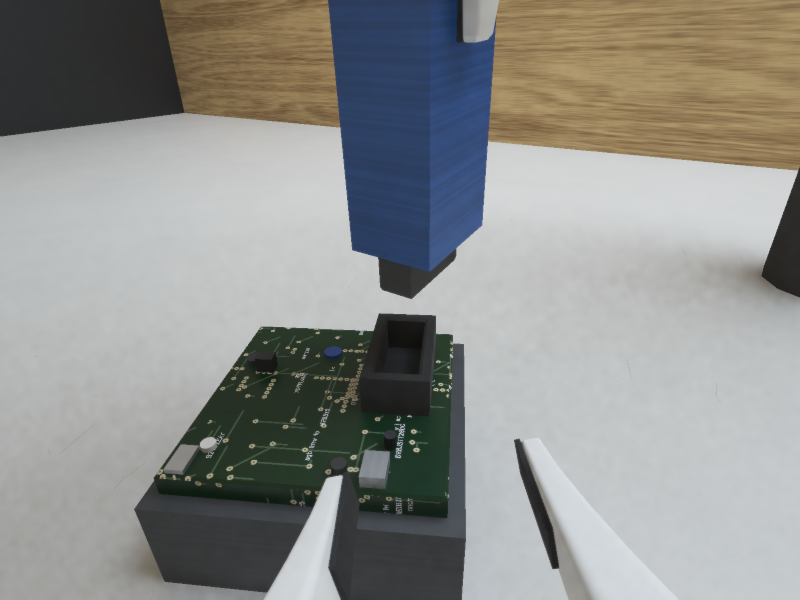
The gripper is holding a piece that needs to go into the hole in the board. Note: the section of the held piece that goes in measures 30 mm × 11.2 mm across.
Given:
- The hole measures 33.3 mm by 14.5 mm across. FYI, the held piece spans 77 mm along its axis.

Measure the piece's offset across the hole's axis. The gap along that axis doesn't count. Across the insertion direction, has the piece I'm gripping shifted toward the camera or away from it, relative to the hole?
It has shifted away from the camera.
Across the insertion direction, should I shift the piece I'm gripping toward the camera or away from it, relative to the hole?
I should shift it toward the camera.
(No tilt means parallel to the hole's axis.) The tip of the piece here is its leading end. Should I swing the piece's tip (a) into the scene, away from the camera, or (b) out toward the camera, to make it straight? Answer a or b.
b
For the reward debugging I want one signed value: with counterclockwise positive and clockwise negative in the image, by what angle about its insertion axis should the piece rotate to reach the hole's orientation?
26.0°
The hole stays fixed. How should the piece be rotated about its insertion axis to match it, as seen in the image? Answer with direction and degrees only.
counterclockwise 26.0 degrees
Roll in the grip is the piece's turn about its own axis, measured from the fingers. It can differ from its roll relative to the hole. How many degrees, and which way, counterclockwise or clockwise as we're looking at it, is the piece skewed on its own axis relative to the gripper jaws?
2.3 degrees clockwise
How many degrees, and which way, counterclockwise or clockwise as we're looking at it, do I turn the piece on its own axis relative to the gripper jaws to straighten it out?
2.3 degrees counterclockwise
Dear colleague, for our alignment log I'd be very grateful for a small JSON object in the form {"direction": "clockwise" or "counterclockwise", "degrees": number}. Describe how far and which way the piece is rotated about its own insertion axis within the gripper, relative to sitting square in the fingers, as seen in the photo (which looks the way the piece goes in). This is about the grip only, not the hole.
{"direction": "clockwise", "degrees": 2.3}
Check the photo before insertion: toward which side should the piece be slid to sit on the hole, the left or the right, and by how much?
The left, 7 mm
